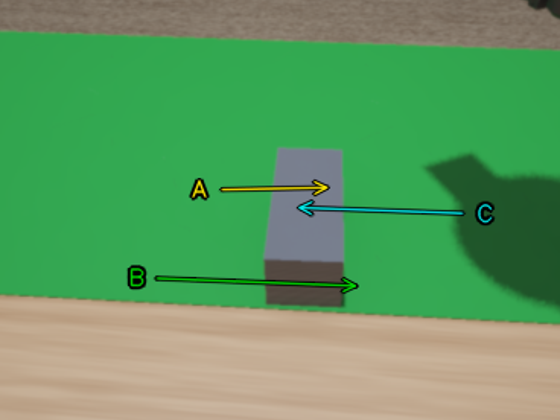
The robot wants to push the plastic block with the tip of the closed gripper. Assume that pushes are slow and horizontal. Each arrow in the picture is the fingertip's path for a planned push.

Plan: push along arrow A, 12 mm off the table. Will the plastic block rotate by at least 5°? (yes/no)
yes
